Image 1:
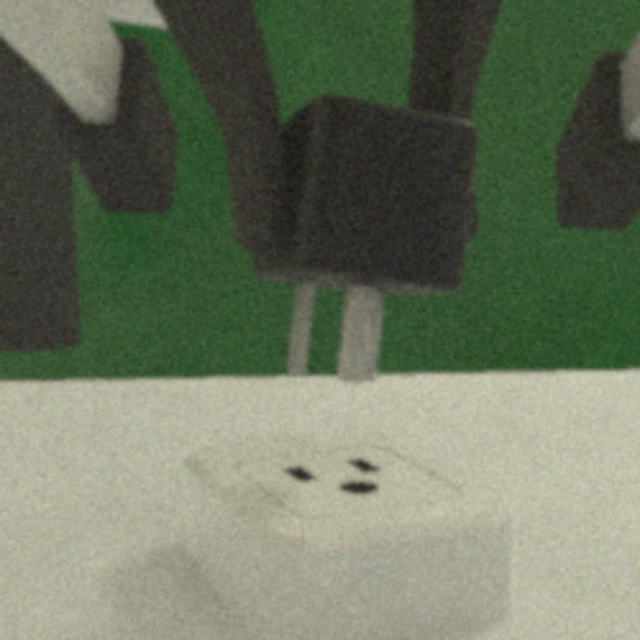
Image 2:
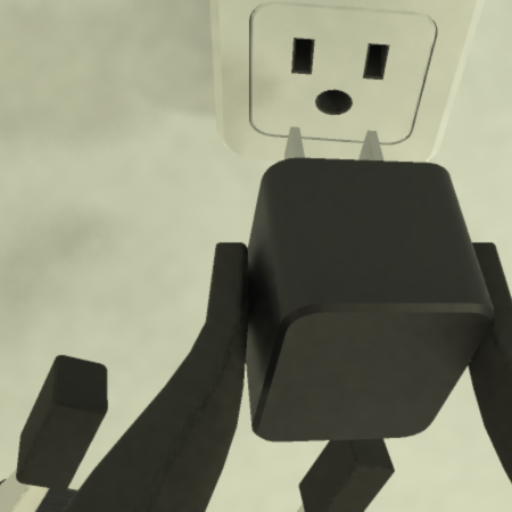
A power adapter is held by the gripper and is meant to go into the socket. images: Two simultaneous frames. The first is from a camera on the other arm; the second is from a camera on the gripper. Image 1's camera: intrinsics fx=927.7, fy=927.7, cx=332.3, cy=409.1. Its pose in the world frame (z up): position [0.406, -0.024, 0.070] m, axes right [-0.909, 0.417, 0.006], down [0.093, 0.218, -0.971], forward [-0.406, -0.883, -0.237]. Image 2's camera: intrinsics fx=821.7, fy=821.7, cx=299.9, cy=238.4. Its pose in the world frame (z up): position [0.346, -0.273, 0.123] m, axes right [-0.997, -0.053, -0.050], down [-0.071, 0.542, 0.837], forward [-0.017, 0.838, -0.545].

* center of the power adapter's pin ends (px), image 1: (339, 379)
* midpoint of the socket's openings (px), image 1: (344, 477)
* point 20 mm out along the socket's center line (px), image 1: (345, 366)
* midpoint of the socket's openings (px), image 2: (336, 80)
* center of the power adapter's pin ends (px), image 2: (323, 163)
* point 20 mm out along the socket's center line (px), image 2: (333, 168)
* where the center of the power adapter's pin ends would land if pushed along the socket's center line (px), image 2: (327, 84)
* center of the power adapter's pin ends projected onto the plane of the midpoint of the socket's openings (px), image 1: (339, 480)
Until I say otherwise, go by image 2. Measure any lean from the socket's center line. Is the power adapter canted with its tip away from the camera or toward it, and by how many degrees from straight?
Tip away from the camera, 6°
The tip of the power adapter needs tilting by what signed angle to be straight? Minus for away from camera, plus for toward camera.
+6°
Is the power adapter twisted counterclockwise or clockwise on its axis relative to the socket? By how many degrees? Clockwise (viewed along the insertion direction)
clockwise, 7°
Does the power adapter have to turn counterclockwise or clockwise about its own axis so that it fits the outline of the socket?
counterclockwise
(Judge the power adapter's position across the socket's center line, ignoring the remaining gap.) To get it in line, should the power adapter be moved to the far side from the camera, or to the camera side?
To the camera side, 1 mm.
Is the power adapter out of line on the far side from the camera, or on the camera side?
On the far side from the camera, 1 mm.
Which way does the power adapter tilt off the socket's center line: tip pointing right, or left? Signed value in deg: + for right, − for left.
-10
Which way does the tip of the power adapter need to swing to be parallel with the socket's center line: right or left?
right
